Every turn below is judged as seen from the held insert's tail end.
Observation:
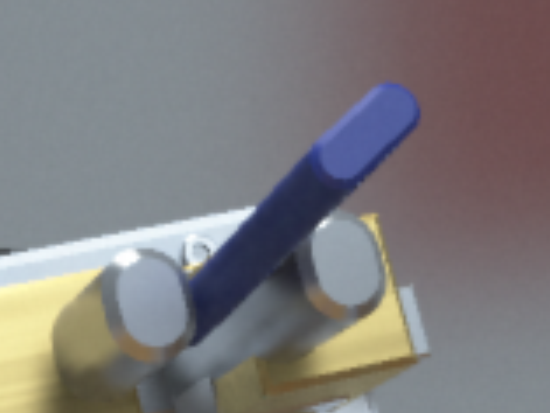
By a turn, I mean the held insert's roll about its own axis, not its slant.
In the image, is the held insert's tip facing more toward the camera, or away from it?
Toward
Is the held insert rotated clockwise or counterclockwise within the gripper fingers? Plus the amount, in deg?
Clockwise, 30 deg
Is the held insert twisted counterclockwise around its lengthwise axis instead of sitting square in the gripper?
No
